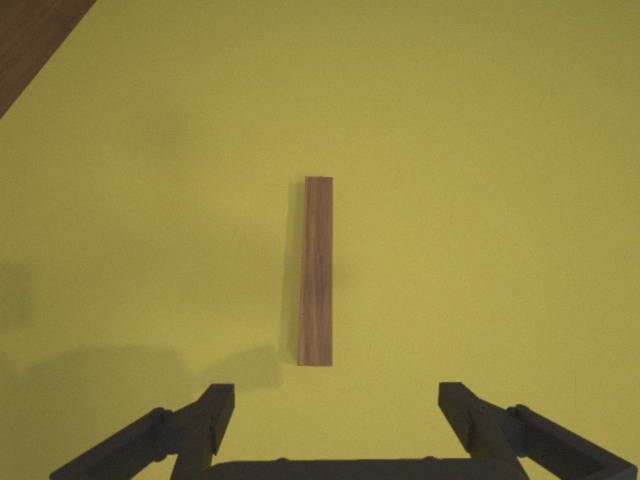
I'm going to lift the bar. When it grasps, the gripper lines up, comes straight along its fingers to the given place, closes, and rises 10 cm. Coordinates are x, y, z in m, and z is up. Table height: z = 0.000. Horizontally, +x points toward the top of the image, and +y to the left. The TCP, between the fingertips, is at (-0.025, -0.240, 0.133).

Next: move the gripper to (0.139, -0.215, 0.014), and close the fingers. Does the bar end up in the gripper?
Yes
